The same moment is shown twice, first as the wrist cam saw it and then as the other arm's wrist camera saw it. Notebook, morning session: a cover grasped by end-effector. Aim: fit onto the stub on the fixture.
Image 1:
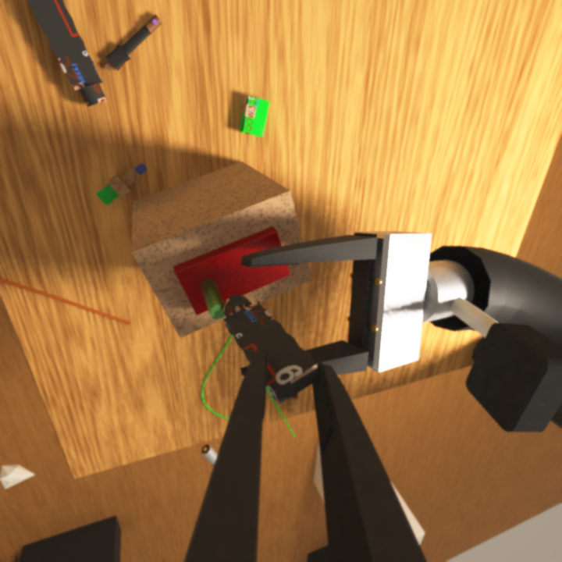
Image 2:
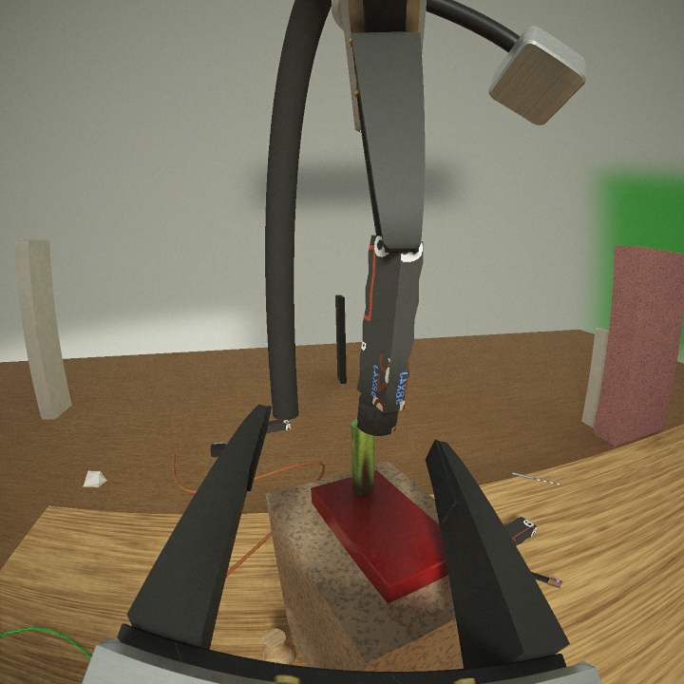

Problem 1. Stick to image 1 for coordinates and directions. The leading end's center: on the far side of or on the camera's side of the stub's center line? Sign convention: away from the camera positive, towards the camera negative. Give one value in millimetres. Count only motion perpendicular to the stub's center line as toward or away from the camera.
-0.6

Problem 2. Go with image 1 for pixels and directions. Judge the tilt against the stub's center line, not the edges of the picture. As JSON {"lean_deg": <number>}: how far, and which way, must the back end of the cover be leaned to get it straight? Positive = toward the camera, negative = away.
{"lean_deg": -2.5}

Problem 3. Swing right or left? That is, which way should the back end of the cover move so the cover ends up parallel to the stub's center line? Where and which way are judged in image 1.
Left
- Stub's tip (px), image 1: (219, 314)
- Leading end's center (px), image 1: (236, 306)
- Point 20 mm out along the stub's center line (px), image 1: (227, 334)
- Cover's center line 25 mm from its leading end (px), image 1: (252, 327)
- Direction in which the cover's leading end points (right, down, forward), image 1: [-0.44, -0.36, 0.82]
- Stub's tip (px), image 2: (362, 419)
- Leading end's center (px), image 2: (376, 425)
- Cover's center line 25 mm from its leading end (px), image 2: (383, 367)
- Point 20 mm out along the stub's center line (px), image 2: (362, 373)
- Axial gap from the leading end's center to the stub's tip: 1.1 mm
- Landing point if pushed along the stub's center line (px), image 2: (376, 428)
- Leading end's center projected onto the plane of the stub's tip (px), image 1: (235, 305)

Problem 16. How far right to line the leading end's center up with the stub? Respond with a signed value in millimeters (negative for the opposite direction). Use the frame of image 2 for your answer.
-5.5

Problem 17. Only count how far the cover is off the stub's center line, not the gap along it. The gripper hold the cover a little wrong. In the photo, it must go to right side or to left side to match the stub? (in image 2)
Left side
